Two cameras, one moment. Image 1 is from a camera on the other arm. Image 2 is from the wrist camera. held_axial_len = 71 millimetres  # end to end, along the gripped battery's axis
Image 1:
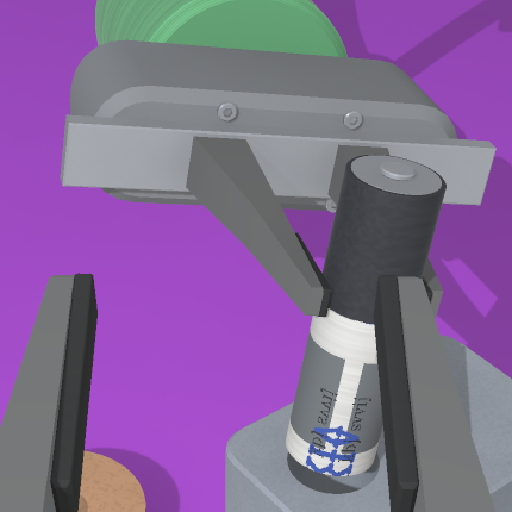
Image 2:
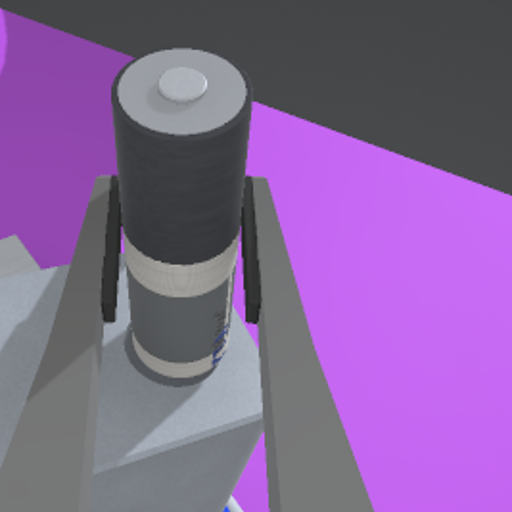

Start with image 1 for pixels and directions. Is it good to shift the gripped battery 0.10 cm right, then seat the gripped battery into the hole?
Not yet. Tilt the gripped battery's upper end 8° left and 9° closer to the camera, pivoting on its lower end. Then make that move, and slide it straight in.
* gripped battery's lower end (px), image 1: [329, 449]
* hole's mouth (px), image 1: [333, 460]
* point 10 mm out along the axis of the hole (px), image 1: [335, 429]
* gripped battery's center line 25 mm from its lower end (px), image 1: [351, 359]
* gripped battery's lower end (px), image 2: [180, 335]
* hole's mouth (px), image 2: [172, 344]
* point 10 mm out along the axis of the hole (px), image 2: [180, 316]
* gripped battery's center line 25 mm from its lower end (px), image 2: [181, 267]
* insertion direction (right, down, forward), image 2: [-0.18, 0.71, 0.68]
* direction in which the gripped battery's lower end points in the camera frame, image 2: [0.00, 0.65, 0.76]
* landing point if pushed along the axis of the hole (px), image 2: [177, 345]
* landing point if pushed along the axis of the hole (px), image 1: [328, 461]
